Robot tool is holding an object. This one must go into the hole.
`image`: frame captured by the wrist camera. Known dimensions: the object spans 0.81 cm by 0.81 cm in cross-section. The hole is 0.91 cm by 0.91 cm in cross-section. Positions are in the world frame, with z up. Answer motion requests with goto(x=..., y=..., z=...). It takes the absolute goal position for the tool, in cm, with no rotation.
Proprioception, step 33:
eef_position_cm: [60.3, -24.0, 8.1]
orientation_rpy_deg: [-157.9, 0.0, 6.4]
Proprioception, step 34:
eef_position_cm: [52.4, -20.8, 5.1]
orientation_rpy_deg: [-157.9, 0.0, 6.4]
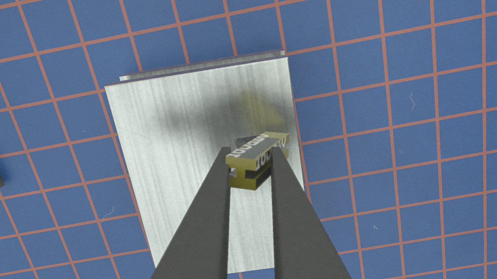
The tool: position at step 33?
[60.3, -24.0, 8.1]

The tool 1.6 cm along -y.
goto(x=52.4, y=-22.4, z=5.1)

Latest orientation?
[-157.9, 0.0, 6.4]
